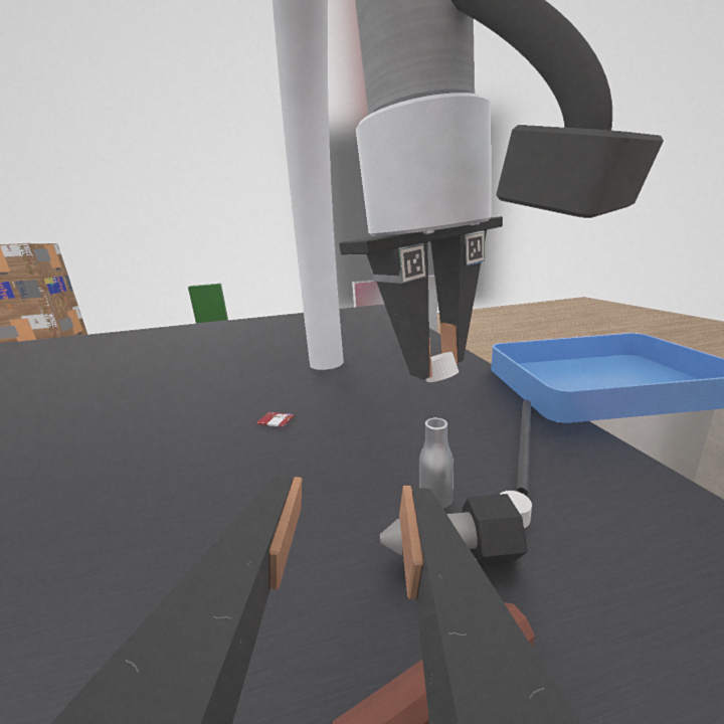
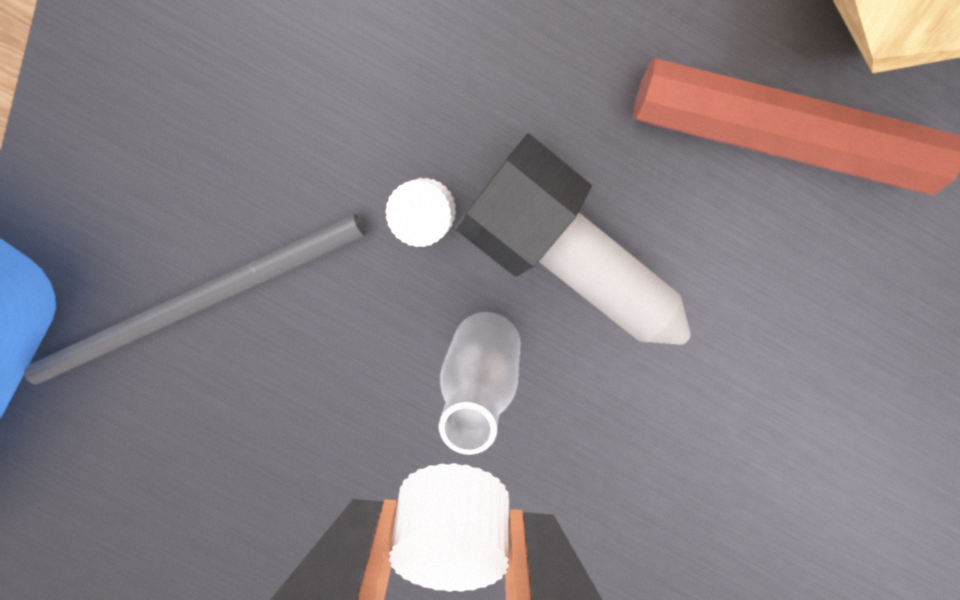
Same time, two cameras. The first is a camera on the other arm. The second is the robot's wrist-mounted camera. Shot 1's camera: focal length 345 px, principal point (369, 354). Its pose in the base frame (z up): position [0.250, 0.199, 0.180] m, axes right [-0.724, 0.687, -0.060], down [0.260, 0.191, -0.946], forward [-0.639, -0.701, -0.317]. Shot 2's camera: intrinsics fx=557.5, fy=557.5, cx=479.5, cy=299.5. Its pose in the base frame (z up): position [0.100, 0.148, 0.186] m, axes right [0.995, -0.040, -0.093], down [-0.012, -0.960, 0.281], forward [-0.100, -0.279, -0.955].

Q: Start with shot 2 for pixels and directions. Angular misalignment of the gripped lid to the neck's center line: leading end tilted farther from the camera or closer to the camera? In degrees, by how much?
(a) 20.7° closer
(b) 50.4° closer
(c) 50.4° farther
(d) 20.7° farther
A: a

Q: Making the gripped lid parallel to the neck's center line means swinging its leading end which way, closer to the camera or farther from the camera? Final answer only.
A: Farther

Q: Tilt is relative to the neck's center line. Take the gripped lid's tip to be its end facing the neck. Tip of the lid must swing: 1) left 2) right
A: 2

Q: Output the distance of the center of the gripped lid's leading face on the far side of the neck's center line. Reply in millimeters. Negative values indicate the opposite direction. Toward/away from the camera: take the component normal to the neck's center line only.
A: -6

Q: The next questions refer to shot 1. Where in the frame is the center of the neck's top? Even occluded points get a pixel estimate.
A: (436, 423)

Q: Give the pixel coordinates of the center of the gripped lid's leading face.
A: (442, 376)

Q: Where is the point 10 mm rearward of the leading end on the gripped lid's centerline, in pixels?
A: (437, 361)

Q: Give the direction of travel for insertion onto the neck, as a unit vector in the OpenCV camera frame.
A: [0.06, 0.95, 0.32]

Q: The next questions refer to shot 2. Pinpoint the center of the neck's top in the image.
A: (467, 429)

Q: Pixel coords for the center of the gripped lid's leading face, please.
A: (454, 497)

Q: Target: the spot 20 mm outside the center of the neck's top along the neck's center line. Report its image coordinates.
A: (457, 475)

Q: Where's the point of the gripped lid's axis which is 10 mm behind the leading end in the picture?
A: (449, 548)

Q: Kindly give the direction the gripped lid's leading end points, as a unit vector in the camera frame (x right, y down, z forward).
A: [0.04, -0.62, 0.79]

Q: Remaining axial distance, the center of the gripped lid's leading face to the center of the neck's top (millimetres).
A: 36 mm

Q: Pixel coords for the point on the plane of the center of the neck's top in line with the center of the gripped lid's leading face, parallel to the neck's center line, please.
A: (474, 407)

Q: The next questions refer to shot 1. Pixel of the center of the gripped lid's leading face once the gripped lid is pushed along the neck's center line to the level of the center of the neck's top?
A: (442, 427)

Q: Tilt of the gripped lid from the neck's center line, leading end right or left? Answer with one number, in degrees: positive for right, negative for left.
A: 18.7

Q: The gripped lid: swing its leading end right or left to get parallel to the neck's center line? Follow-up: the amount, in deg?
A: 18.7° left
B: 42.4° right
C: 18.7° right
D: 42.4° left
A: A
